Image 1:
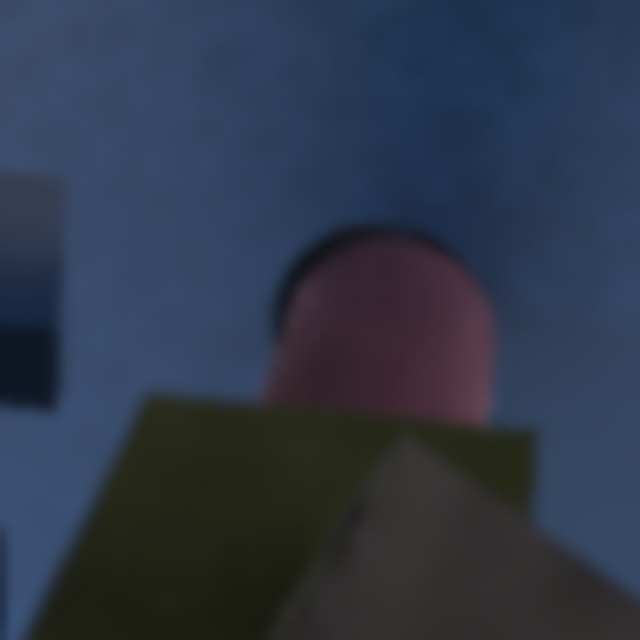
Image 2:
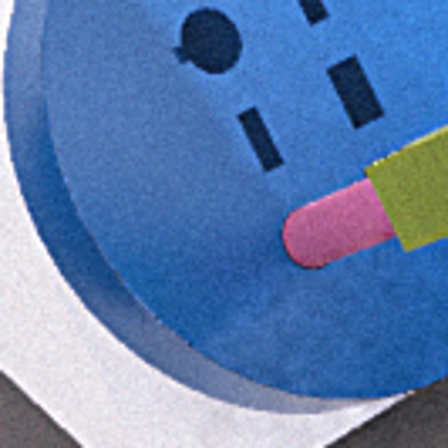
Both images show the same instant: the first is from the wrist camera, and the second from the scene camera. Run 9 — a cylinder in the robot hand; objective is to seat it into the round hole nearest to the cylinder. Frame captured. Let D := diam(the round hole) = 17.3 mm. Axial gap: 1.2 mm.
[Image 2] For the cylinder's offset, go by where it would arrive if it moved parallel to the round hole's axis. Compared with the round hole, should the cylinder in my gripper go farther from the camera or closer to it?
It should go farther from the camera.

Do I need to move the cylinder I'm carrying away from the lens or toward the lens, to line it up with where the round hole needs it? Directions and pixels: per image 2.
I need to move it away from the lens.
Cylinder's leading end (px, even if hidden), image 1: x=392, y=337
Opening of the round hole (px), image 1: x=379, y=328
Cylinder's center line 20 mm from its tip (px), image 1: x=373, y=415
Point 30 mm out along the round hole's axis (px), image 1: x=349, y=447
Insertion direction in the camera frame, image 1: [-0.02, -0.36, 0.93]
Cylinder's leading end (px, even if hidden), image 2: x=308, y=238
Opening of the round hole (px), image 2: x=309, y=238
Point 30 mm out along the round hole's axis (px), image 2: x=368, y=214
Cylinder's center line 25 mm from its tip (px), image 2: x=356, y=217
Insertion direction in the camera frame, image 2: [-0.55, 0.27, 0.79]
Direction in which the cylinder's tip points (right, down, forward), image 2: [-0.55, 0.27, 0.79]
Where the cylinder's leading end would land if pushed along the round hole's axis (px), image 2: x=306, y=239
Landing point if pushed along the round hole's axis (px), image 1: x=393, y=333

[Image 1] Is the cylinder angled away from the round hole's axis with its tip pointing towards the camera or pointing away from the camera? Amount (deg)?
0°
